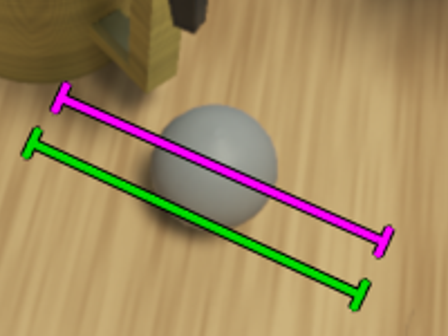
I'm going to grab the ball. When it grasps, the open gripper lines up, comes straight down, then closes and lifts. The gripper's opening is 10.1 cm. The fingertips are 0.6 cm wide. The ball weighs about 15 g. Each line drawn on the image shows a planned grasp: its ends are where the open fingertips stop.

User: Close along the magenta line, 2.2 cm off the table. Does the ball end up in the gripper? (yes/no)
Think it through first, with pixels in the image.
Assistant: Open fingertips: (60, 97) and (383, 241)
Way in: clear.
The fingers overlap it by 1.5 cm from their tips.
Width at the pads: 3.5 cm
Once gripped, the pads press on it about 10° from head-on.
Weight: about 15 g
Center of mass: (213, 167), 0.2 cm horizontally from the middle of where it's gripped
The pads can hold that.
Answer: yes
